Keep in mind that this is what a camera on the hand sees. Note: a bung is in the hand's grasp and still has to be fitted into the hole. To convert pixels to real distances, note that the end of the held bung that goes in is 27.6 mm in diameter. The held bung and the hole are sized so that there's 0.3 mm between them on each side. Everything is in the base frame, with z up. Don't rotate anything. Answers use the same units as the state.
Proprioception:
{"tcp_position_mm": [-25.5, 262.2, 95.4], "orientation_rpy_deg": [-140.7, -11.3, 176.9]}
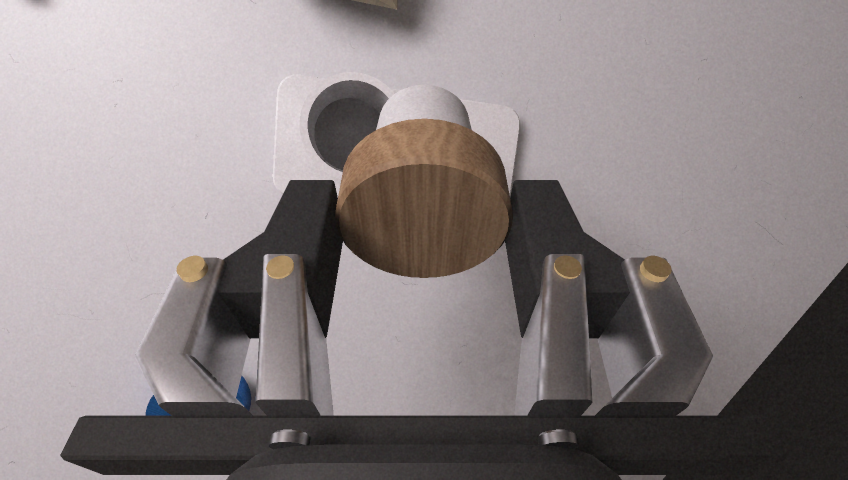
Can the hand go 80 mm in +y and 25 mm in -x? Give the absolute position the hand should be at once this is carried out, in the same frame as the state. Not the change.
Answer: [-50.5, 342.2, 95.4]
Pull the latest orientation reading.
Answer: [-140.7, -11.3, 176.9]
